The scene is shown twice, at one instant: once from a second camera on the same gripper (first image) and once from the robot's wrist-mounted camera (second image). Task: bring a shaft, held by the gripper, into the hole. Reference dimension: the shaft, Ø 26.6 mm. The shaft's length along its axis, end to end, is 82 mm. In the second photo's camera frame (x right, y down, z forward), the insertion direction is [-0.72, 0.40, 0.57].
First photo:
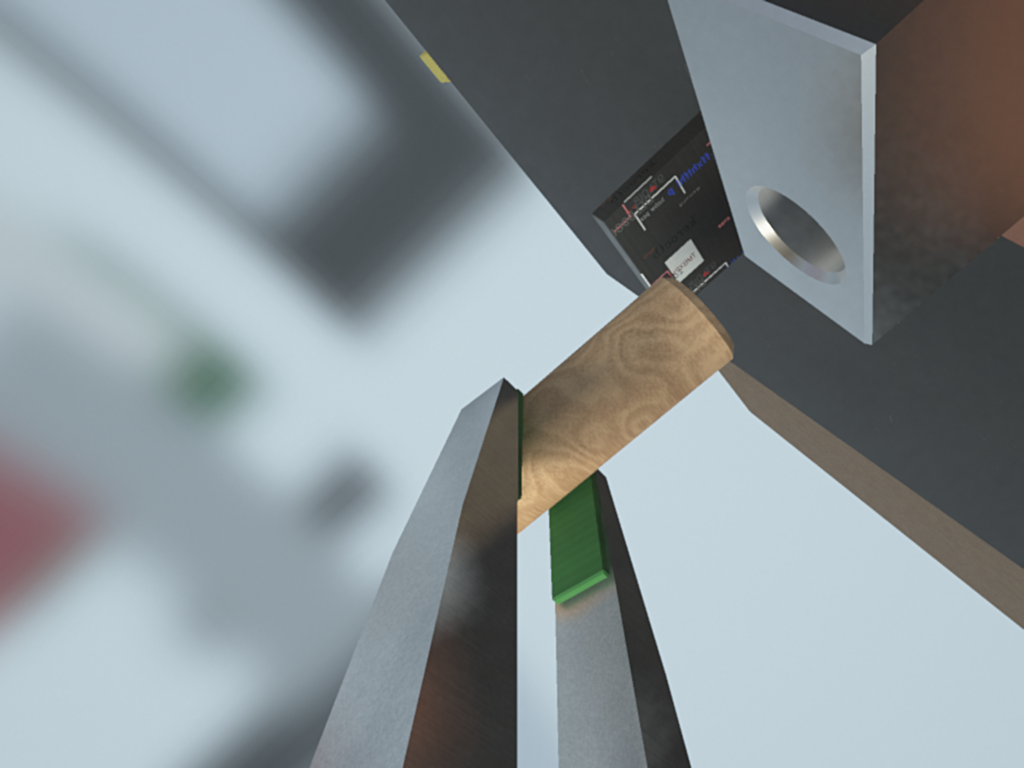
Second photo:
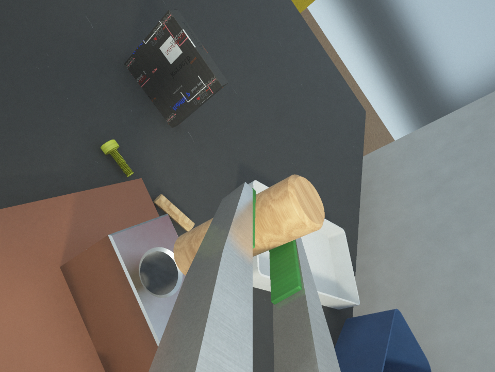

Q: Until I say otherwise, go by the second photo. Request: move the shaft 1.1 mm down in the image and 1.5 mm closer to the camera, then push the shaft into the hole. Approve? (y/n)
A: No. Swing the shaft's rear end 2° closer to the camera, pivoting on its tip. Then make that move, and push it straight in.
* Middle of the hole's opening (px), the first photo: (793,236)
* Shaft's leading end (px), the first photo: (701,312)
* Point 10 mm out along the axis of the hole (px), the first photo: (760,265)
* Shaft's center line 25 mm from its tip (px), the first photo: (623,379)
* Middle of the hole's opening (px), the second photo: (161,271)
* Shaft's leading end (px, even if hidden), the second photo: (190,256)
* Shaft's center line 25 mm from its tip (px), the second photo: (220,242)
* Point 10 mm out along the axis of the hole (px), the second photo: (171,267)
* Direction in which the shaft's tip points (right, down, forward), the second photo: [-0.74, 0.42, 0.53]
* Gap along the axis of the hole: 27.3 mm
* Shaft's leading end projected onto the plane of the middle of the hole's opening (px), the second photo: (163,269)
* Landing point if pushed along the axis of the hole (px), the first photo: (788,235)
